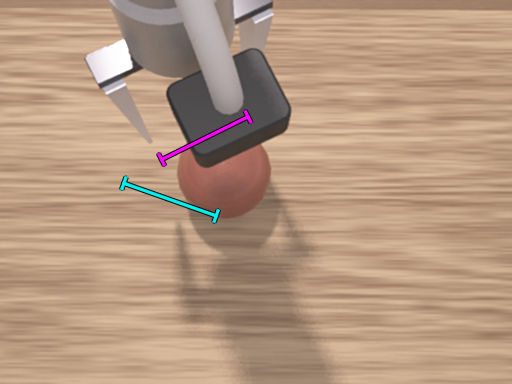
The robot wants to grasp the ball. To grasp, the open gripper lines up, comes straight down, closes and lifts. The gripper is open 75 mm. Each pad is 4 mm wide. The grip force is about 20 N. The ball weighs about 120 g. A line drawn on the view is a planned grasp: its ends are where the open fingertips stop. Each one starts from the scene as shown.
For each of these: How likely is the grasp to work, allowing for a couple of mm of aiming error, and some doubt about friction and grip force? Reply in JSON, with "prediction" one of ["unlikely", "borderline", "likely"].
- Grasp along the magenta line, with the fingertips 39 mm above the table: {"prediction": "unlikely"}
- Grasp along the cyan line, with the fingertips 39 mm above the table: {"prediction": "unlikely"}
